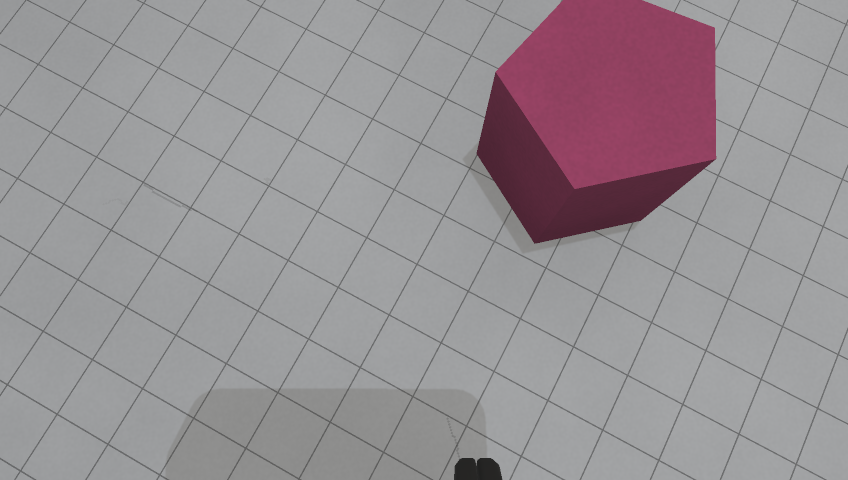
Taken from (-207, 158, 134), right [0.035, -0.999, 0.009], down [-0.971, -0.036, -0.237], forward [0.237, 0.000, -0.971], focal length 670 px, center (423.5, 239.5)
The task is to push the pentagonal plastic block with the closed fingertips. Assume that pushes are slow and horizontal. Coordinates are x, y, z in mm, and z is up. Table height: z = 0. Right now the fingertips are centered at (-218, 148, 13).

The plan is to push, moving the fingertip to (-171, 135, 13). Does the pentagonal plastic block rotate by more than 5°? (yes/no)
no
